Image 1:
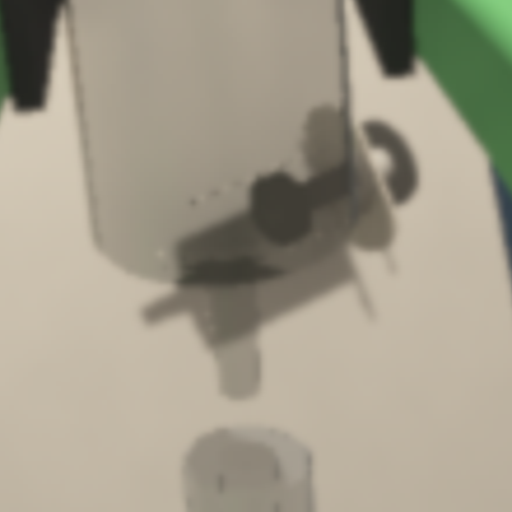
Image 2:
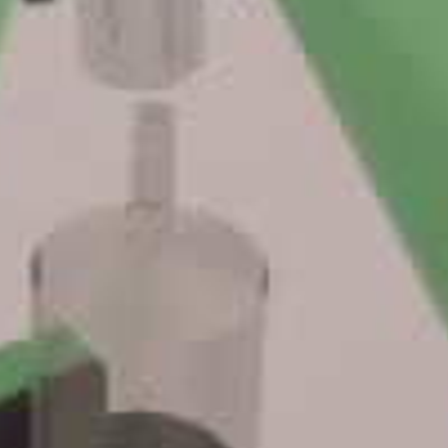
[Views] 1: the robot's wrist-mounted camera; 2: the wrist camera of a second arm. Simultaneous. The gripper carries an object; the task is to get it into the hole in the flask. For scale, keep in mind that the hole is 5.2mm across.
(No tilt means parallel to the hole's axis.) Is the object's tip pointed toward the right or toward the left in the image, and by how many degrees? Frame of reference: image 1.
Toward the right, 2°
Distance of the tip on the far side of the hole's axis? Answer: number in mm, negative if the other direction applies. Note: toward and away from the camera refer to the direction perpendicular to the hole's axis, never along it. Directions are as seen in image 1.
0.9
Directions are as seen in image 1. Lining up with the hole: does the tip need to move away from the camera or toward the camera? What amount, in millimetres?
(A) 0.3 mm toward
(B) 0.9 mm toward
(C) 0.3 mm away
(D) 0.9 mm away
B
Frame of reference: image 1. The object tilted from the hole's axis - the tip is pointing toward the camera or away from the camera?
Away
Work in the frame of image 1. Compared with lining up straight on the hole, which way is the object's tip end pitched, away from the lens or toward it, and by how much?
Away from the lens, 7°
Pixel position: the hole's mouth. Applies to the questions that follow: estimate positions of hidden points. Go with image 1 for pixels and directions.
[246, 456]
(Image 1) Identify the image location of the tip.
[240, 387]
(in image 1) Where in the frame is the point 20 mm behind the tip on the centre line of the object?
[220, 186]
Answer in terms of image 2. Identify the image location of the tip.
[154, 110]
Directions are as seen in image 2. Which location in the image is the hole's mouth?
[142, 57]
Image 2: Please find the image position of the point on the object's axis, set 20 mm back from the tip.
[149, 291]
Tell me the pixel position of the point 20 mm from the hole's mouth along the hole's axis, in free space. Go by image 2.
[153, 230]
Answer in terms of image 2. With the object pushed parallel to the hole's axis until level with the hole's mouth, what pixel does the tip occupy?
[151, 54]
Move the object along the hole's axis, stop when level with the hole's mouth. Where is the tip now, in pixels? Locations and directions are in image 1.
[243, 450]
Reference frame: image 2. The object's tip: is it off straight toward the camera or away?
Away, by 6°.
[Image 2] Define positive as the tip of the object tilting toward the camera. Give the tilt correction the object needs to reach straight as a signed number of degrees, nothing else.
6
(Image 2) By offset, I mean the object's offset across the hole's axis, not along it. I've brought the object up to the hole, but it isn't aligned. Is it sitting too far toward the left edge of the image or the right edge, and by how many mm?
The right edge, 0.9 mm
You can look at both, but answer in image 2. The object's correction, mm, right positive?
-0.9 mm
